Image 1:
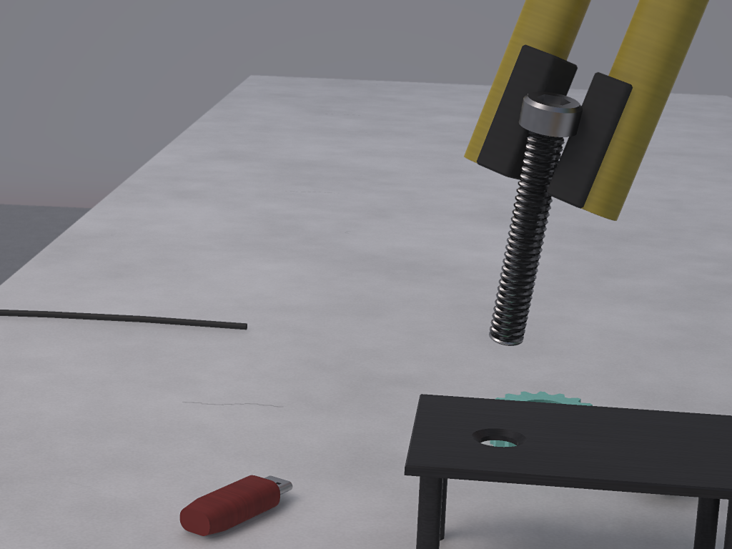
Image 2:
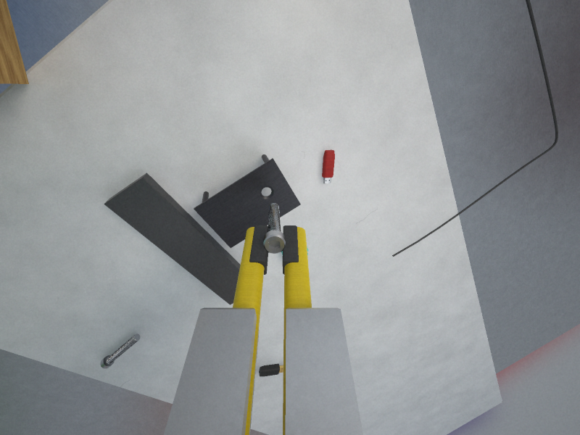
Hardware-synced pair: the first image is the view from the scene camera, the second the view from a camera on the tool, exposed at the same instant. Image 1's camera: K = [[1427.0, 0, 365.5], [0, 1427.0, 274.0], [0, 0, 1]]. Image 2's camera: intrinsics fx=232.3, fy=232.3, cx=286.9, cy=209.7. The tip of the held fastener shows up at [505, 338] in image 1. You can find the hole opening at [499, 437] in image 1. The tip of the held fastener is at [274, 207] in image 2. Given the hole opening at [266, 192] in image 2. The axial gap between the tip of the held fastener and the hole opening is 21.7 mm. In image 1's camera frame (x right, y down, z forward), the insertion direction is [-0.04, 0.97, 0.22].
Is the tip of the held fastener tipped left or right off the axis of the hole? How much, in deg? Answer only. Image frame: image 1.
7° left
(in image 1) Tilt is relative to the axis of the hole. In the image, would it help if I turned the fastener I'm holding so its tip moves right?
Yes
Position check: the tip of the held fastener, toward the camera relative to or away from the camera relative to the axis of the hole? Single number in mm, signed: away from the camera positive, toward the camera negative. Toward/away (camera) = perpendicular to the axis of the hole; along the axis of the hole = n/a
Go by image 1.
4
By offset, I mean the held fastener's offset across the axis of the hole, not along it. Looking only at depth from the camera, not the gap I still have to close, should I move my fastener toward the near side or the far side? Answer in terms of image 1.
Toward the near side.
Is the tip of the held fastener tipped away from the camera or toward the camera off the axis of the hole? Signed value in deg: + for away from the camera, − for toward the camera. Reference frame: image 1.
10
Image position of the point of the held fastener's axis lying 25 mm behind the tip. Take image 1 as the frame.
[526, 234]
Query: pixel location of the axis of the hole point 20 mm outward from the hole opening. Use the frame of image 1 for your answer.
[504, 350]
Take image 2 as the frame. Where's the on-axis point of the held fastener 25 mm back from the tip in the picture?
[274, 221]
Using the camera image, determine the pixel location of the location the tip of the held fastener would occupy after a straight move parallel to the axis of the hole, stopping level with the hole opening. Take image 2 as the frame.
[269, 196]
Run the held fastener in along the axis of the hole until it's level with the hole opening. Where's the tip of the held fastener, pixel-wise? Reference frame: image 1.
[499, 431]
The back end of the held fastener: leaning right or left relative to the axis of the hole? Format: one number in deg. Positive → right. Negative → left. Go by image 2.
-8
